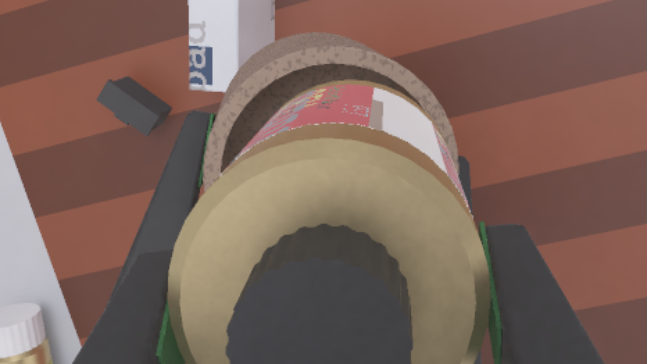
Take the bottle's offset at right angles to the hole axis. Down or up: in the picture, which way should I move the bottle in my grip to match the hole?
down
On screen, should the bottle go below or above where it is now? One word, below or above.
below
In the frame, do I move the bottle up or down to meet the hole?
down
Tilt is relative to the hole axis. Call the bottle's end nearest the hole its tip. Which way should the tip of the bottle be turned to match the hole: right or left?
Left
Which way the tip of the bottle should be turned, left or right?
It should be turned to the left.
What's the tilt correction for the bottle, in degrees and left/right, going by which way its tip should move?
9° left
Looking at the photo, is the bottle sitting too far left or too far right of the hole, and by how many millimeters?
Too far right, 2 mm
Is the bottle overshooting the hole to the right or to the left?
right
